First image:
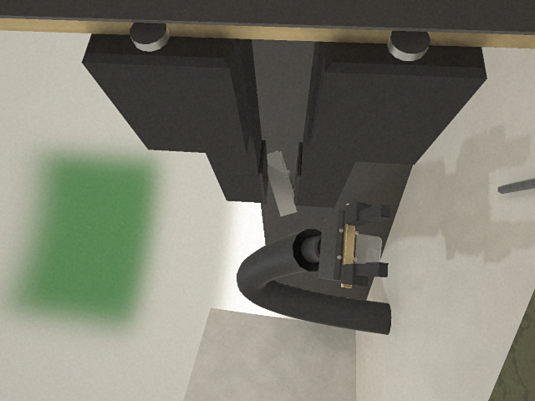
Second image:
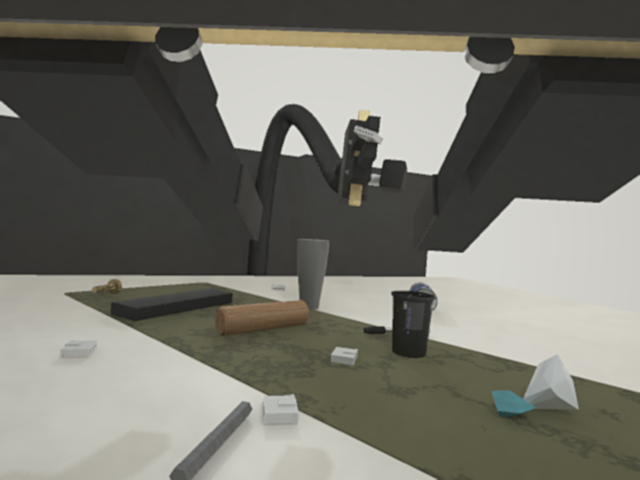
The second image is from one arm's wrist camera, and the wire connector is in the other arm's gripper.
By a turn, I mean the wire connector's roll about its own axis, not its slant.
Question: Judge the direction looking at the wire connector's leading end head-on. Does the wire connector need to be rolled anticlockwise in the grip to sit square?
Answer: yes
